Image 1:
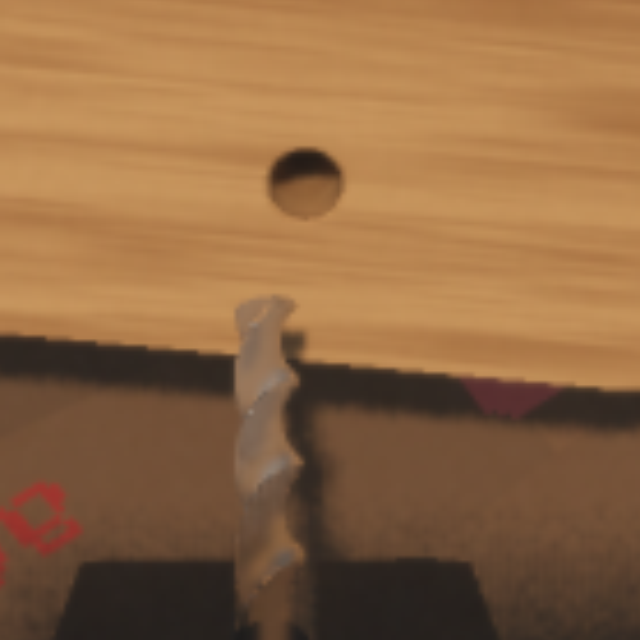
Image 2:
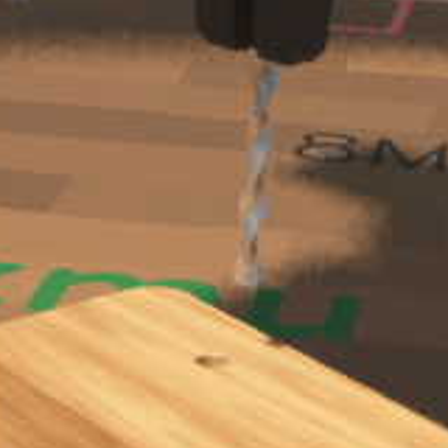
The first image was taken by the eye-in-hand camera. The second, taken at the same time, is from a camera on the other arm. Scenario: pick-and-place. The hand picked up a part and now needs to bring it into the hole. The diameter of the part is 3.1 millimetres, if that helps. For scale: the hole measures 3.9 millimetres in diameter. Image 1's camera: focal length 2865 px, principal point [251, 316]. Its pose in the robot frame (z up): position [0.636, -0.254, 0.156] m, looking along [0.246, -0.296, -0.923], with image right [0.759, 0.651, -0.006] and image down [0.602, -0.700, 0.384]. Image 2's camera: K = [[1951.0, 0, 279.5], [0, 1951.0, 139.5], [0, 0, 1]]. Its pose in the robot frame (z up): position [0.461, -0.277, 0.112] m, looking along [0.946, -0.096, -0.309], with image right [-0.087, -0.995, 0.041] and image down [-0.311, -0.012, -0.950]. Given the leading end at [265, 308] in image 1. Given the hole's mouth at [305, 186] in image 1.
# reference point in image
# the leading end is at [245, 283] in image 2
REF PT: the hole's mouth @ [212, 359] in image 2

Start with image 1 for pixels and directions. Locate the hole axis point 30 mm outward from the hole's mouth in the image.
[313, 432]
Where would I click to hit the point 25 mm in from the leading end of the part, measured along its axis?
[271, 584]
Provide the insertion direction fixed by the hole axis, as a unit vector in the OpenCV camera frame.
[0.01, -0.38, 0.92]
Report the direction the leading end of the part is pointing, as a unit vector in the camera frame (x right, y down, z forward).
[-0.01, -0.45, 0.89]
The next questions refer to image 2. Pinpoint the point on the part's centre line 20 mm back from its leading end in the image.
[260, 117]
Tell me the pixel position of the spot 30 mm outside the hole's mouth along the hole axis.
[221, 116]
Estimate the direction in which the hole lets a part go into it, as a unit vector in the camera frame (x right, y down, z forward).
[-0.04, 0.95, 0.31]
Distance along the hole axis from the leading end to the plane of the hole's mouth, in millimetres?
9 mm
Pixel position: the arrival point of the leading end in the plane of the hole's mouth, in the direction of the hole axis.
[242, 358]
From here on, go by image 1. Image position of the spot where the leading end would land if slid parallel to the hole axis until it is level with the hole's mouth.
[265, 239]
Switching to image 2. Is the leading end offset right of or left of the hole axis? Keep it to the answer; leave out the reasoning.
right
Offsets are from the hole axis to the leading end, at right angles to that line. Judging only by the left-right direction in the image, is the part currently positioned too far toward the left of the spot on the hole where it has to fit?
No
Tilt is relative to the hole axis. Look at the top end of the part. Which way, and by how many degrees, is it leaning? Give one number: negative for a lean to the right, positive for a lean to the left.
-3°
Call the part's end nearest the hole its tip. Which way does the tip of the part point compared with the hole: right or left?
Left
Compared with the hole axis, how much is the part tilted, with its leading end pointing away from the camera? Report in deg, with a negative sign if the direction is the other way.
-4
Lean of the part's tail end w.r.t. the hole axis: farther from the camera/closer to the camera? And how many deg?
farther, 4°
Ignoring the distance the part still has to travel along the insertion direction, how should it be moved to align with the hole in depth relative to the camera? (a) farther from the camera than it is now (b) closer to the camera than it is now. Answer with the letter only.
b
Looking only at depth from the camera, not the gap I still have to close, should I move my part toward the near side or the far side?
Toward the near side.
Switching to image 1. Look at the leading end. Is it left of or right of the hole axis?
left
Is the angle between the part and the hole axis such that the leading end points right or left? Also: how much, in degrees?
left, 1°
